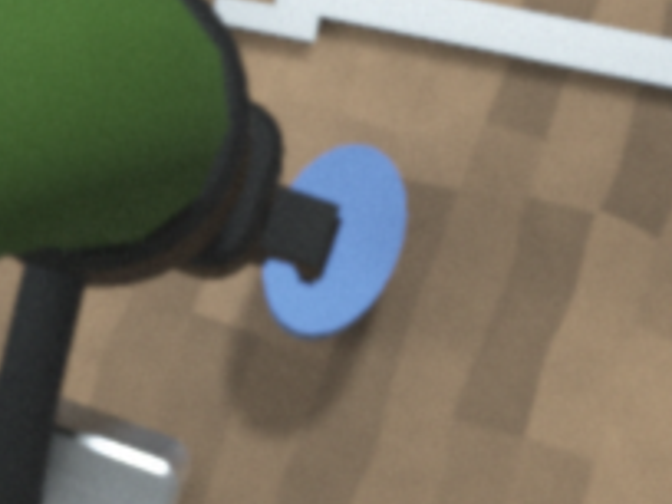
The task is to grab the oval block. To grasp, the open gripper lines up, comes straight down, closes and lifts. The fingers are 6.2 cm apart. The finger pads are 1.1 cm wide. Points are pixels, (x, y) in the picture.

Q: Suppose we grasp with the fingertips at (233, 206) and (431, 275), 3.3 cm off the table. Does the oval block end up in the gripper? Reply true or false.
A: true
